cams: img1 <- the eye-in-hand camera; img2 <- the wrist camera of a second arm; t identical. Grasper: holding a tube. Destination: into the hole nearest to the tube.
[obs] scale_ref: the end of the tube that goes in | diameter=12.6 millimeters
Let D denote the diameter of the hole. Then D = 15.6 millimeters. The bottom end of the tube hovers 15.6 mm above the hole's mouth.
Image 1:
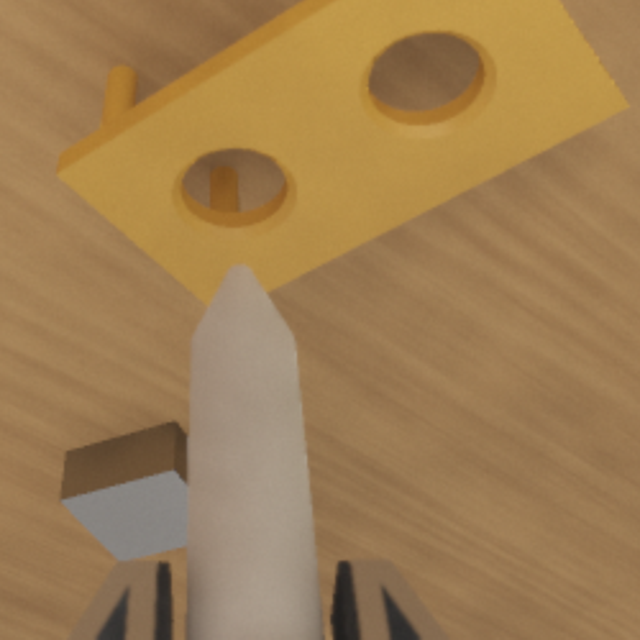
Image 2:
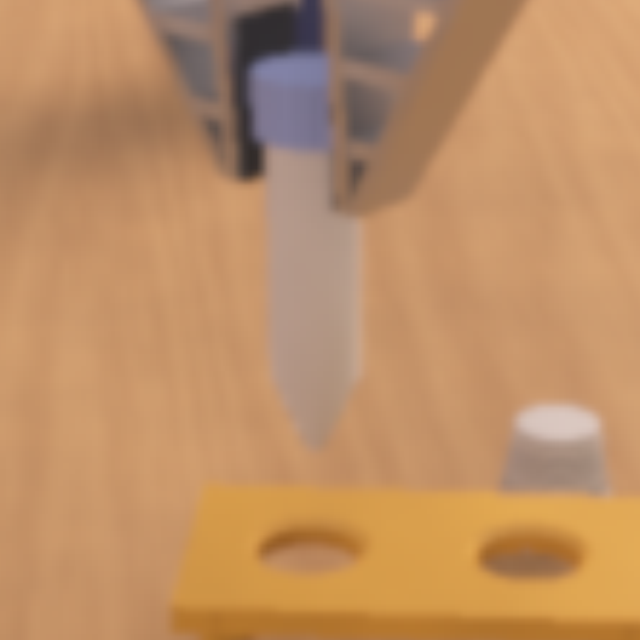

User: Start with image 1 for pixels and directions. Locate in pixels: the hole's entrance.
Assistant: (234, 195)
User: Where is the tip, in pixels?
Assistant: (239, 273)
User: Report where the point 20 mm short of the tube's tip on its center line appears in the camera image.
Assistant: (245, 412)
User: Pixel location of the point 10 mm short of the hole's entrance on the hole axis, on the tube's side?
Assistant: (236, 247)
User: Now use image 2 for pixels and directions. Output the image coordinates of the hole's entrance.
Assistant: (308, 544)
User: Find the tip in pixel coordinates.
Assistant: (315, 445)
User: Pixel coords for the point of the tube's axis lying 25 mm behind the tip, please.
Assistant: (313, 282)
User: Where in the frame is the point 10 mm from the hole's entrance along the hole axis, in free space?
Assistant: (308, 483)
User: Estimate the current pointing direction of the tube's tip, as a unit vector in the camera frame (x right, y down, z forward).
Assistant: [-0.03, 0.87, 0.49]
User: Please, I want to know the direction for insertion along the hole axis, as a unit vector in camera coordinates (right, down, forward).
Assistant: [-0.03, 0.87, 0.49]
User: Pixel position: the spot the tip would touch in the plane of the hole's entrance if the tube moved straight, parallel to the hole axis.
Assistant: (316, 541)
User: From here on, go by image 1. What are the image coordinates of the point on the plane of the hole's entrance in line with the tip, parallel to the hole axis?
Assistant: (236, 188)
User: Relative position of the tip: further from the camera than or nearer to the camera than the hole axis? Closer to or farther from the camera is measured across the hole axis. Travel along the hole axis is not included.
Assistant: nearer
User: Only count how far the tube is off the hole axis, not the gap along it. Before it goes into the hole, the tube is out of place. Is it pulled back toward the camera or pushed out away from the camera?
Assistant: Pulled back
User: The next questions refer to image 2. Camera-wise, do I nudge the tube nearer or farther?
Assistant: nearer
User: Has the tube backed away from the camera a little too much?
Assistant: Yes
